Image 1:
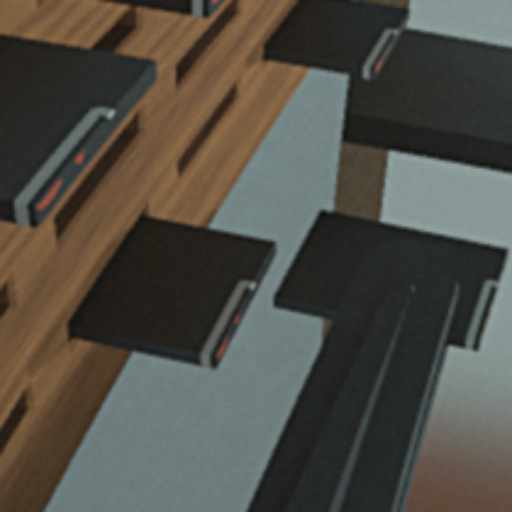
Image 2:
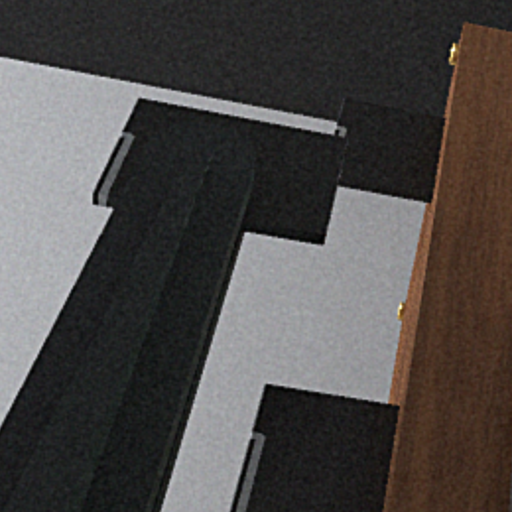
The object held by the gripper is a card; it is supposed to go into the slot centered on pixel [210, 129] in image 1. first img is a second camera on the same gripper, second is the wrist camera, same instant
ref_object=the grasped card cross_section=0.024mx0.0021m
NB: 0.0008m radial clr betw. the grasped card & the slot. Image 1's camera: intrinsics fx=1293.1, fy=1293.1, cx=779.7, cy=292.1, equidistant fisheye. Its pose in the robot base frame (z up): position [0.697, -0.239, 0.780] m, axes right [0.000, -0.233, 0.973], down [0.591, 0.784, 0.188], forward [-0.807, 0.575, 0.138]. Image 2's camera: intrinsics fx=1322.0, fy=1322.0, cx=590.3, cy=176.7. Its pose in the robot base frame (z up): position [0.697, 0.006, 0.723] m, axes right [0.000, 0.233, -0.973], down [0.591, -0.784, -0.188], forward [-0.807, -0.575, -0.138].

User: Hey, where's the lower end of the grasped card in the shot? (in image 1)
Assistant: (296, 255)
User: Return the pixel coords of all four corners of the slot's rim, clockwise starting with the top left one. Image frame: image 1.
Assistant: (239, 79), (239, 99), (179, 184), (178, 162)
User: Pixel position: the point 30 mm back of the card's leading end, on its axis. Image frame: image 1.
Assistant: (481, 295)
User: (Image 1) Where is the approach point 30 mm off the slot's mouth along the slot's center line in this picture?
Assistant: (399, 164)
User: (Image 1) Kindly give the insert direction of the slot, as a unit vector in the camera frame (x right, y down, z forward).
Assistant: [-0.97, -0.19, -0.14]
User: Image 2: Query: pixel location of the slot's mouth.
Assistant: (417, 294)
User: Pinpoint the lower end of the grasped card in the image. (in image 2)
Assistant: (337, 189)
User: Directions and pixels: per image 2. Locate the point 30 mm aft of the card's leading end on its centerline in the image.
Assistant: (130, 150)
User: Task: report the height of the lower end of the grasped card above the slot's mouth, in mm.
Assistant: 14.9 mm
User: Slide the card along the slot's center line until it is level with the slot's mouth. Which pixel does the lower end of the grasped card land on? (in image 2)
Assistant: (436, 207)
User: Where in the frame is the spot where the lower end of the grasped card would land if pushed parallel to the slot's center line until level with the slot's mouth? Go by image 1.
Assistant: (208, 238)
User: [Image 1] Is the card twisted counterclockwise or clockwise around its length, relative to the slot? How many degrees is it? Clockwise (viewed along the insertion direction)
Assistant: 0 degrees
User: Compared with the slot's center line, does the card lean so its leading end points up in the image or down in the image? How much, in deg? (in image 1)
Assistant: up, 1 degree
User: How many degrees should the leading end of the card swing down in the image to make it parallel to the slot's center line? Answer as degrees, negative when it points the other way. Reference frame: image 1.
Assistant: 1
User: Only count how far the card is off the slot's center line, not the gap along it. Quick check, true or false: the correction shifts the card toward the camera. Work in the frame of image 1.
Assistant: True
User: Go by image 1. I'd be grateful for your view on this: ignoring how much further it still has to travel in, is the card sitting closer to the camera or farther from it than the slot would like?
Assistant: farther
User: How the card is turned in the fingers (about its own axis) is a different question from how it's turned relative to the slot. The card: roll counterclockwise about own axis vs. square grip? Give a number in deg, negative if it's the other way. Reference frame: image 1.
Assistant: 0
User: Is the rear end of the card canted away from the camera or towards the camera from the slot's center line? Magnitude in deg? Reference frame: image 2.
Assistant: towards, 1 degree
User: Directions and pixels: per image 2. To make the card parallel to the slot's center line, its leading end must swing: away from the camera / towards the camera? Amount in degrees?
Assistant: towards, 1 degree
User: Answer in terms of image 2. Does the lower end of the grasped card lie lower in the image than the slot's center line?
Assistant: no
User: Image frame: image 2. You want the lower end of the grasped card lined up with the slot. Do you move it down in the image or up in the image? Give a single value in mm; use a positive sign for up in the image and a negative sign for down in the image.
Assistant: -13.7
